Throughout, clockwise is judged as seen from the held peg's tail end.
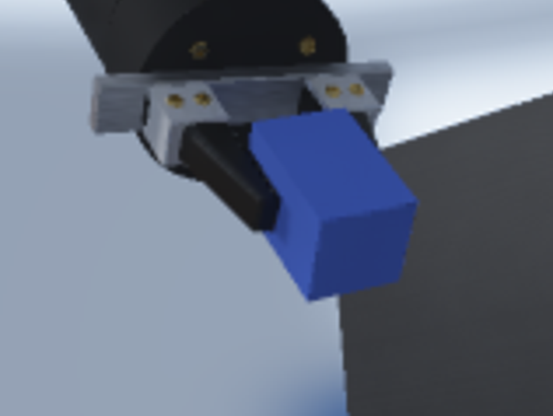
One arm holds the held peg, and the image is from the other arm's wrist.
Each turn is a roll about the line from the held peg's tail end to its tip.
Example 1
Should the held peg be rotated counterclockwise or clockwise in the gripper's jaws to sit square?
Counterclockwise
